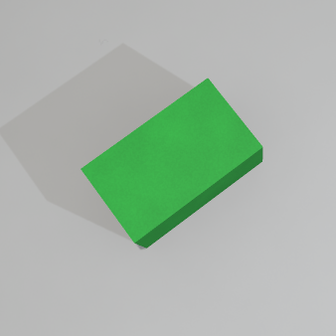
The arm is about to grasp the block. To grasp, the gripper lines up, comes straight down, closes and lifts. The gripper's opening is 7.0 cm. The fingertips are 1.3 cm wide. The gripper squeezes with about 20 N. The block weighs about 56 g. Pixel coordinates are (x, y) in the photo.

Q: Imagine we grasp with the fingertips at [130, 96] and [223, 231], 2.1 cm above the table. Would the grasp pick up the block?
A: Yes.
